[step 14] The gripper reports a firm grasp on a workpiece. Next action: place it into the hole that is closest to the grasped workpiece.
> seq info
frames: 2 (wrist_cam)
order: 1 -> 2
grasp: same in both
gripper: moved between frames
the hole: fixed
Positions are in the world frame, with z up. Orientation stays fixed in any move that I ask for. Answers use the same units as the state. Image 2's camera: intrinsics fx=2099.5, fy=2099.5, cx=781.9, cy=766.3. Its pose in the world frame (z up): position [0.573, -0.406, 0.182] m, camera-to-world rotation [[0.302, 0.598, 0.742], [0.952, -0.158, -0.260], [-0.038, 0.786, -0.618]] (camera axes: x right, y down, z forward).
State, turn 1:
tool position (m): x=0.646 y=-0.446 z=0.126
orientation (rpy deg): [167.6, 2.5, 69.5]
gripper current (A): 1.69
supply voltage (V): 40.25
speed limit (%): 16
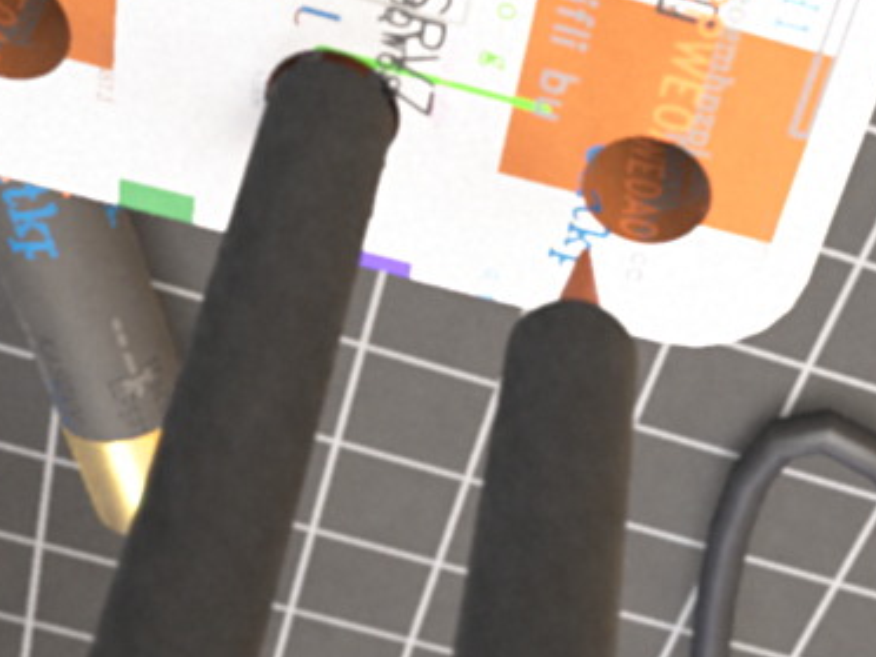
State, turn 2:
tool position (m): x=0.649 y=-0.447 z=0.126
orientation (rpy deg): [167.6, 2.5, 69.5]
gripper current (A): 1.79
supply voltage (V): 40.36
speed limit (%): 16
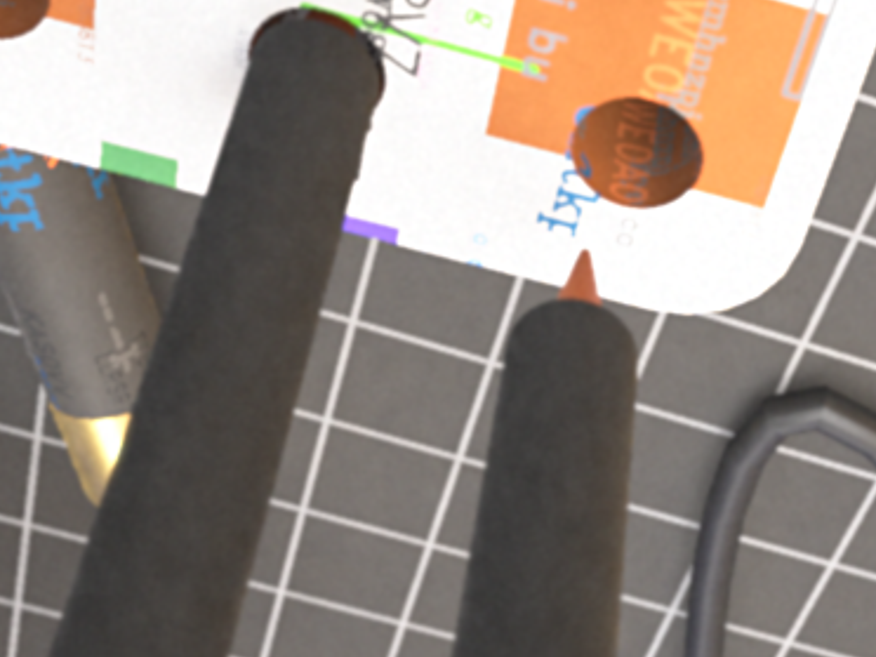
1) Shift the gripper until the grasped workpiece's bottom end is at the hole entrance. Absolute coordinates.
x=0.645 y=-0.441 z=0.121
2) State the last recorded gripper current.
1.79 A
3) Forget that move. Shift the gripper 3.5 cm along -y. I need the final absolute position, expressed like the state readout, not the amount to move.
x=0.649 y=-0.482 z=0.126
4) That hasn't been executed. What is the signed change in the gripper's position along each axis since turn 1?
x=0.003 y=-0.001 z=0.000
